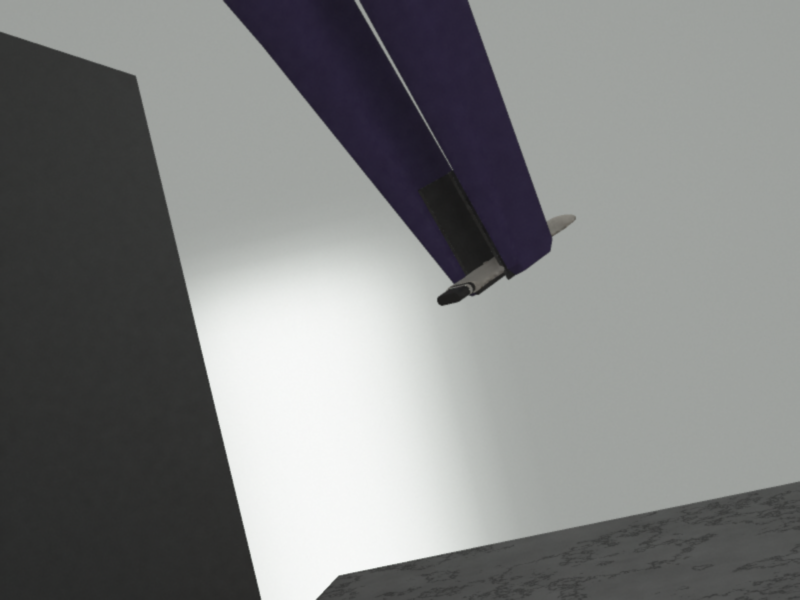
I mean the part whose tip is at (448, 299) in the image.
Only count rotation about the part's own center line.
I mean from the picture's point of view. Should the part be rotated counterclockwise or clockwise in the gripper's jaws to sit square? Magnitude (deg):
counterclockwise, 11 degrees
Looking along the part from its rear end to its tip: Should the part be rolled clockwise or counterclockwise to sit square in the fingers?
clockwise
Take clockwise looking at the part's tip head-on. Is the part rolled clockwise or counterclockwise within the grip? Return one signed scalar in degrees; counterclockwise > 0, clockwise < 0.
-11
